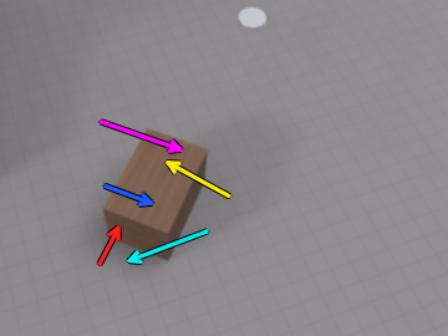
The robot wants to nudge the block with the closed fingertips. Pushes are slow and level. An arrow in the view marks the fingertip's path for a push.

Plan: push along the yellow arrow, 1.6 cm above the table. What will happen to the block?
It slides, and turns counterclockwise by about 45° (seen from above).
